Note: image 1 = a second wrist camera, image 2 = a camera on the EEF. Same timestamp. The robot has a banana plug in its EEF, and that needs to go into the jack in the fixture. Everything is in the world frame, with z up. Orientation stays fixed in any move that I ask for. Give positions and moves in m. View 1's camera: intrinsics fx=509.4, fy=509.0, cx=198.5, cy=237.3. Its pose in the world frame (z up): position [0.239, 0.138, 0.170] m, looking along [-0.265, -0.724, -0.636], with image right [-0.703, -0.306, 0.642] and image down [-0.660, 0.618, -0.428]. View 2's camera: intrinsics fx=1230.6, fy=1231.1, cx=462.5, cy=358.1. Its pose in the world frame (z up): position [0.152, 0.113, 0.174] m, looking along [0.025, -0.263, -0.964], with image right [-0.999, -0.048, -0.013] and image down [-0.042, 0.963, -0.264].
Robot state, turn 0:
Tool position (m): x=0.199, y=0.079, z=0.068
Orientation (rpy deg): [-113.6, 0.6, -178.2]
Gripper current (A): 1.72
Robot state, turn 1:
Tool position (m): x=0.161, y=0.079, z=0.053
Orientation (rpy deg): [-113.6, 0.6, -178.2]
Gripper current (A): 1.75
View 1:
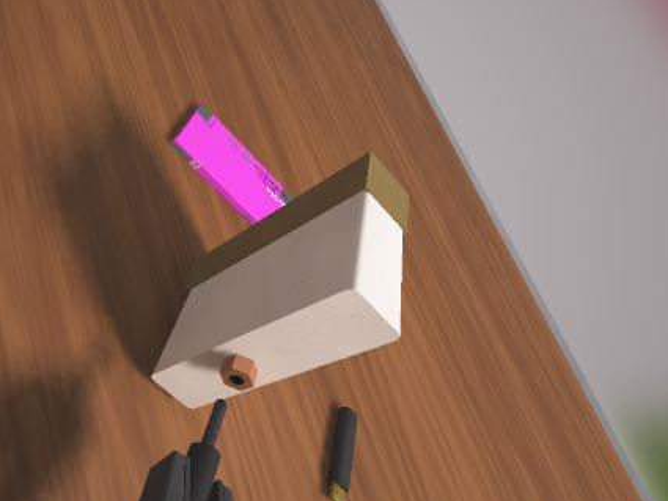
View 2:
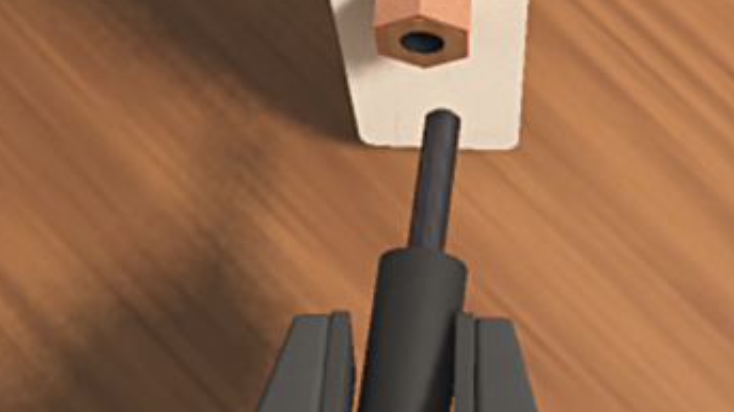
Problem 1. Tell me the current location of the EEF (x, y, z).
x=0.161, y=0.079, z=0.053

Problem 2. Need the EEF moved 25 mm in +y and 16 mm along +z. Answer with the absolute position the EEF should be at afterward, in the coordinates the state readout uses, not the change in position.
x=0.161, y=0.104, z=0.069

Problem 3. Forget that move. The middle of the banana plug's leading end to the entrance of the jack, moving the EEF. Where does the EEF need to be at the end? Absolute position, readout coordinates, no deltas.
x=0.163, y=0.074, z=0.060

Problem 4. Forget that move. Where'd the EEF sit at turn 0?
x=0.199, y=0.079, z=0.068
